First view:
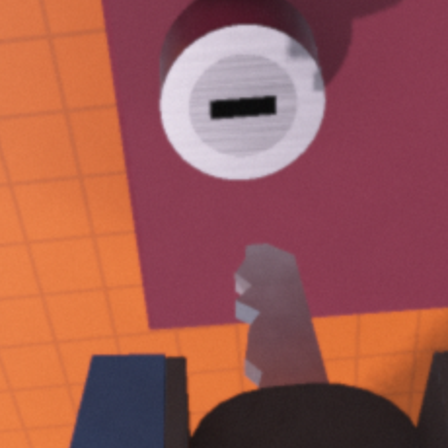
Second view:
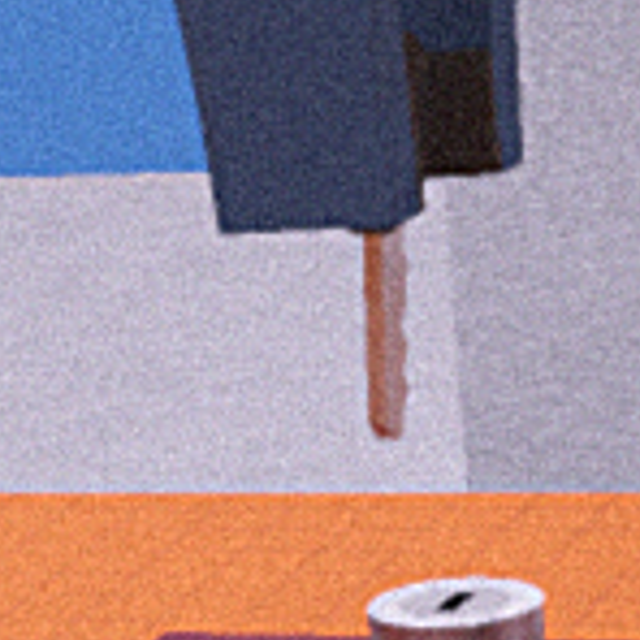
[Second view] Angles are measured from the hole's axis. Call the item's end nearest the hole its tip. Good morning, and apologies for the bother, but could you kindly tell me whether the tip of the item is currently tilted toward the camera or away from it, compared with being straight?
Away
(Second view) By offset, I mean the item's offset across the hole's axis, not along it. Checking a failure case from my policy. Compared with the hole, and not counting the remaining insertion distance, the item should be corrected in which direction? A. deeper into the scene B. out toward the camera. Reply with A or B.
B
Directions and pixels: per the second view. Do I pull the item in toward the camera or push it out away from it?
Pull it in toward the camera, 2.2 mm.
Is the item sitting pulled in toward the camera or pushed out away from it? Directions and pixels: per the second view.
Pushed out away from the camera, 2.2 mm.
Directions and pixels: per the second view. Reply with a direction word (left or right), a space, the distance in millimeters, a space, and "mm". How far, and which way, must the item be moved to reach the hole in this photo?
right 6.5 mm
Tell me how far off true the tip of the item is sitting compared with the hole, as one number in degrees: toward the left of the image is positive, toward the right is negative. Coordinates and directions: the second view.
3°
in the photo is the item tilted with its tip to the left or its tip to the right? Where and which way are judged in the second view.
left
